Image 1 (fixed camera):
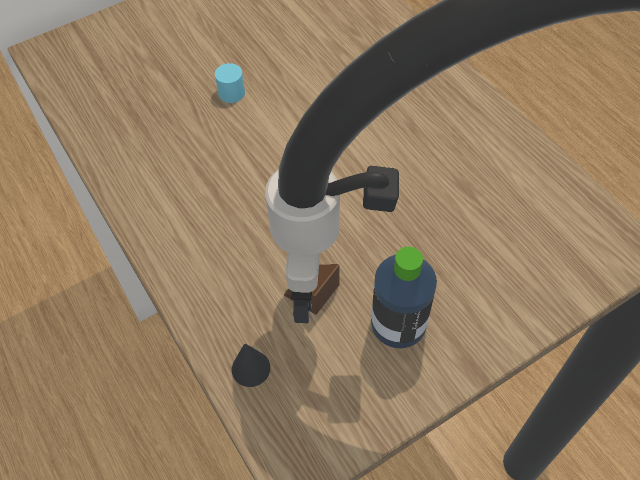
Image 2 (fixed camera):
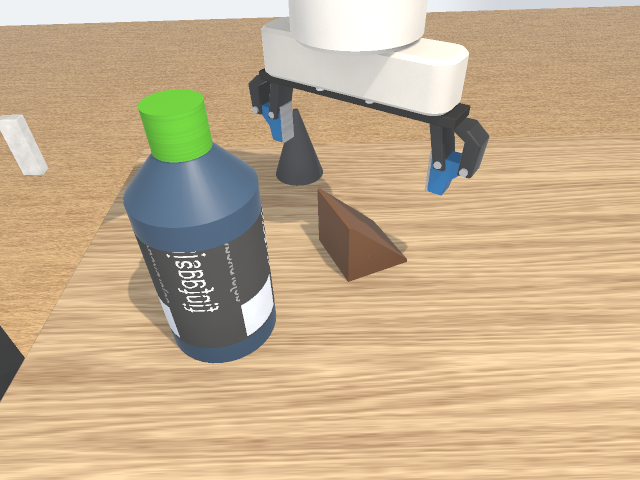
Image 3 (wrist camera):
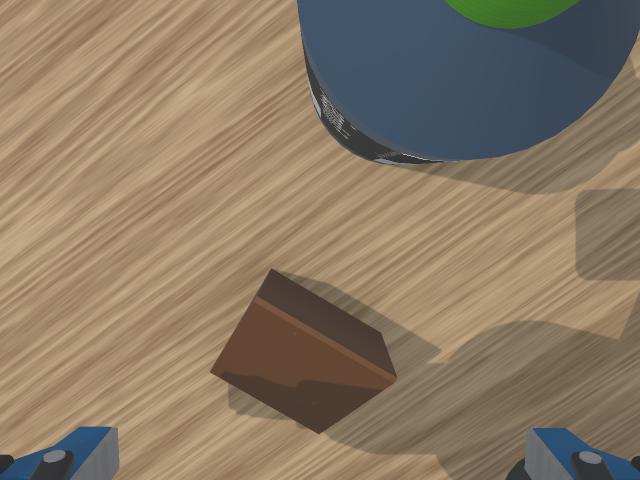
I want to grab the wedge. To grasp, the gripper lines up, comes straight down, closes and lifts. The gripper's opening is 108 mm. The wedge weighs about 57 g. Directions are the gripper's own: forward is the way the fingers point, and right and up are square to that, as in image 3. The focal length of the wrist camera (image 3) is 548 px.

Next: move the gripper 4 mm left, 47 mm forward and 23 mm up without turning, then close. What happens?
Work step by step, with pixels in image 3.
Open fingertips: (154, 316) and (466, 316)
Their height above the table: 26 mm
Way in: clear.
The fingers overlap it by 22 mm from their tips.
They meet a corner or a slope.
That's too steep for friction to hold.
Answer: It slips out as the fingers close.

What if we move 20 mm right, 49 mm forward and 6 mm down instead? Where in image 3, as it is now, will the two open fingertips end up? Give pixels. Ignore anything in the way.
(228, 393) and (530, 394)

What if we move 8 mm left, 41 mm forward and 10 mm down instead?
(141, 415) and (457, 416)
